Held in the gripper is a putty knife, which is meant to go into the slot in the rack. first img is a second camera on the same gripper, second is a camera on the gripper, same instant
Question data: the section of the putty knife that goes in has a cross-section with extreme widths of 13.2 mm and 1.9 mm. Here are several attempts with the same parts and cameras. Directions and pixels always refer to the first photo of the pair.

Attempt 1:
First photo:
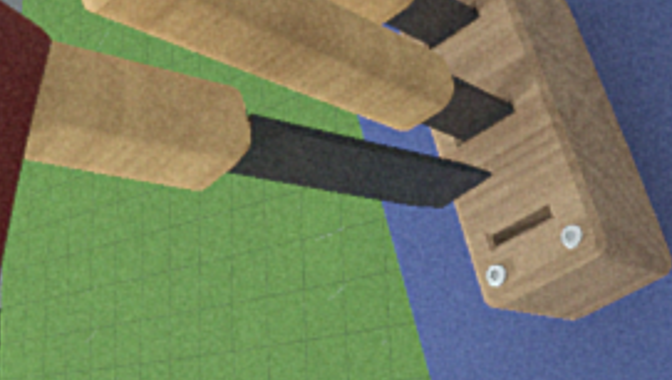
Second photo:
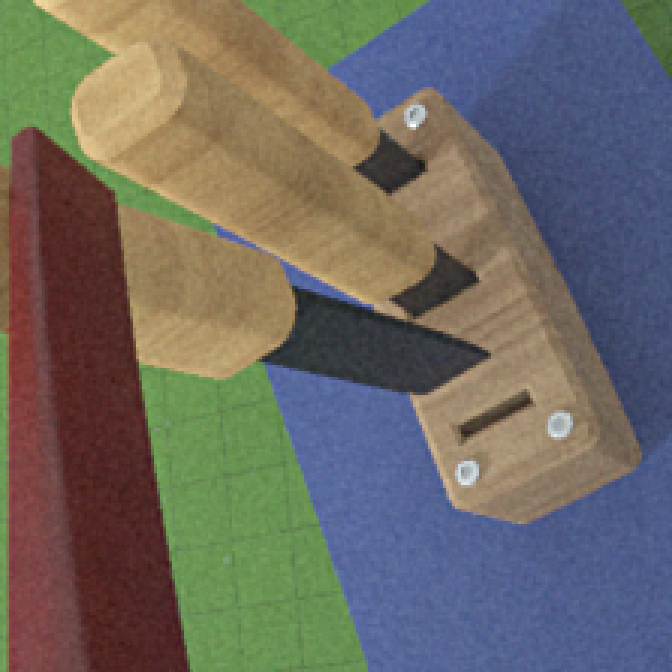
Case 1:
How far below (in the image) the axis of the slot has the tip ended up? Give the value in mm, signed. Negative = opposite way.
-3
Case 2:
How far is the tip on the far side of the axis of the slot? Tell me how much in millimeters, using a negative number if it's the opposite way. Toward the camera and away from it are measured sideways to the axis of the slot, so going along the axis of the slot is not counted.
-1
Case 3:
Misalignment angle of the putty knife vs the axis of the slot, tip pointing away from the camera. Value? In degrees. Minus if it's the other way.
-6.0
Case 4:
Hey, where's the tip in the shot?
[466, 190]
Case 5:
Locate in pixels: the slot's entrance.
[519, 225]
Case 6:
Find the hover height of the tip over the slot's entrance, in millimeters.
22 mm

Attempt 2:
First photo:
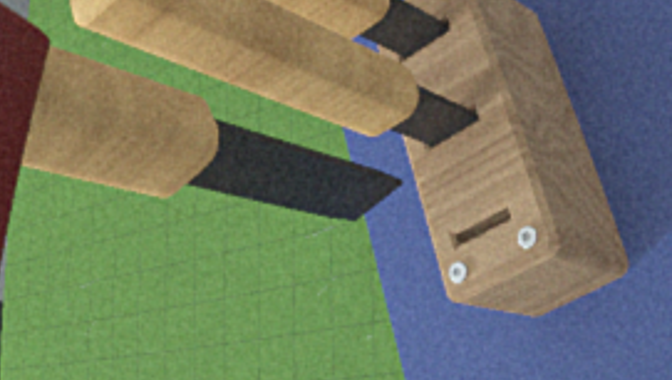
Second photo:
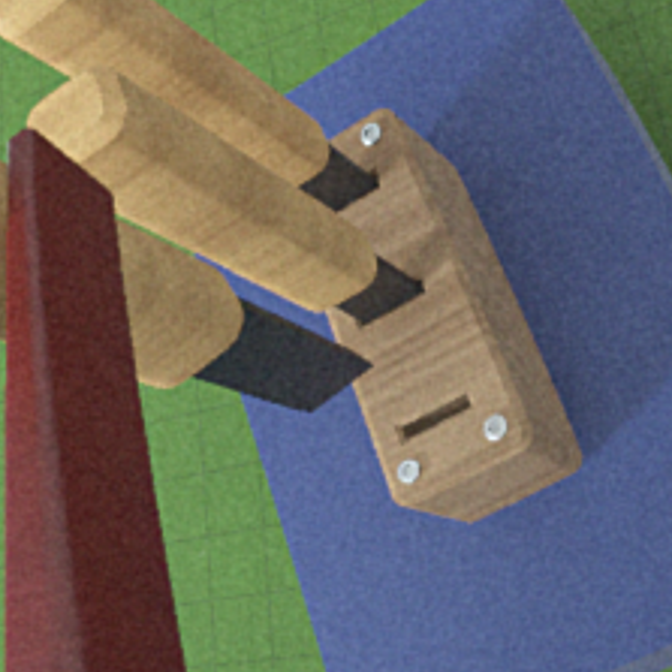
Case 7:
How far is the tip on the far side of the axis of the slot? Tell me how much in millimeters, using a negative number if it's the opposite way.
5
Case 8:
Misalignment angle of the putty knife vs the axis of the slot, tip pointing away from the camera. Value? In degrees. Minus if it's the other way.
6.2
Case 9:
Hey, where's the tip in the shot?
[378, 200]
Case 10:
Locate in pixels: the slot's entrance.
[480, 226]
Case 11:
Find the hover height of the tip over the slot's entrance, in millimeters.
29 mm
